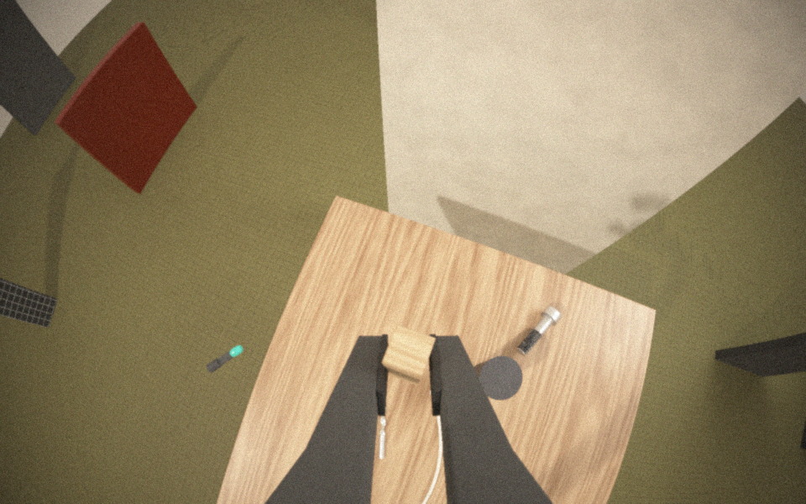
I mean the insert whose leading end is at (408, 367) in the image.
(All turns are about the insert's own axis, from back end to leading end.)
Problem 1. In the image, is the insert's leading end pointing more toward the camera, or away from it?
away
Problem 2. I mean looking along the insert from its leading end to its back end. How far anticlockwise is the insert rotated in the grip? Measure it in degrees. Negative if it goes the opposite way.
20
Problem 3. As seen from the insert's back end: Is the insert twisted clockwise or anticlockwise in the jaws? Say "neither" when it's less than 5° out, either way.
clockwise
